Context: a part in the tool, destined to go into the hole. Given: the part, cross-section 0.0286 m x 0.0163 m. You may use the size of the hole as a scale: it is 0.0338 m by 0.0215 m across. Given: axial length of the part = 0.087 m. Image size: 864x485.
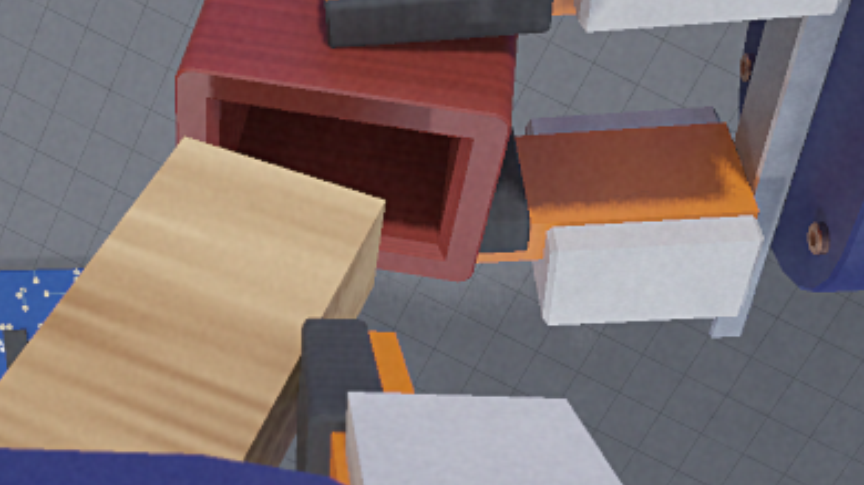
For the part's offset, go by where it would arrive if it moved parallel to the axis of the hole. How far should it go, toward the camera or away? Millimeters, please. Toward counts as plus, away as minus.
-4.3 mm
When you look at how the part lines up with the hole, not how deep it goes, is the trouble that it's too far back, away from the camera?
No
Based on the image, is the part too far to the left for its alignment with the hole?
Yes
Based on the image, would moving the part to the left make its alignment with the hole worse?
Yes
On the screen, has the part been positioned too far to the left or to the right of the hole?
It has been positioned too far to the left.
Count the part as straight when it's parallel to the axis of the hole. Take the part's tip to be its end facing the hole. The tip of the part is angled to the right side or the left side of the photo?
It is angled to the right side.
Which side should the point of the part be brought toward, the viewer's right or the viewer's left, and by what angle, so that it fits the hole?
The viewer's left, 13.4°
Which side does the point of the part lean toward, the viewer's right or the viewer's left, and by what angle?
The viewer's right, 13.4°
